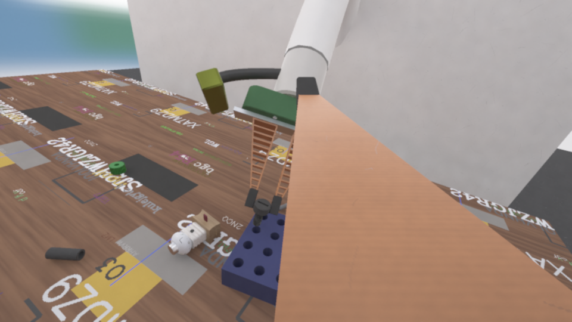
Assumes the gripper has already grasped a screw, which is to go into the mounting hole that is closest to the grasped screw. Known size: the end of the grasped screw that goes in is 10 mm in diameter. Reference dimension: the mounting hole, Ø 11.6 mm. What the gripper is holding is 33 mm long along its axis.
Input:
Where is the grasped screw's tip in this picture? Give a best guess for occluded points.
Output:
(256, 223)
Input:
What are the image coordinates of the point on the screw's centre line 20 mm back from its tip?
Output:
(260, 211)
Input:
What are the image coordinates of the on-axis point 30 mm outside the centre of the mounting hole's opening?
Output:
(258, 212)
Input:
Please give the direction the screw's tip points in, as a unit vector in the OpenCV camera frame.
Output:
[-0.29, 0.81, 0.50]
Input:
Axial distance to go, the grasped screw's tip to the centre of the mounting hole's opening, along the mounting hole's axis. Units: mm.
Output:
15.7 mm
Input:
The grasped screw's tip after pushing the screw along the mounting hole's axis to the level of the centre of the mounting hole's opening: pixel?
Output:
(255, 232)
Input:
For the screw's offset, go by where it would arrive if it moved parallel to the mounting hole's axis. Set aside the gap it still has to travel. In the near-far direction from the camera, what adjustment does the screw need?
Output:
Move it farther from the camera.
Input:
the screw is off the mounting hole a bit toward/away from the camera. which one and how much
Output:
toward, 4.1 mm
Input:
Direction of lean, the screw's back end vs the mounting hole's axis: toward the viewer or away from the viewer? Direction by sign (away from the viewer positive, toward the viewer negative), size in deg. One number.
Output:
-1.1
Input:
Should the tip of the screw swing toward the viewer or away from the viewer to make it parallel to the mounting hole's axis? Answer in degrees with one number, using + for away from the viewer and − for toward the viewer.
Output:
-1.1
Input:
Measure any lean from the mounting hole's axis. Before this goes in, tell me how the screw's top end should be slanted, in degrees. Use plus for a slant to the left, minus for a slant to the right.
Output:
+9.7°
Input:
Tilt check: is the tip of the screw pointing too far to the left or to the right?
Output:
left
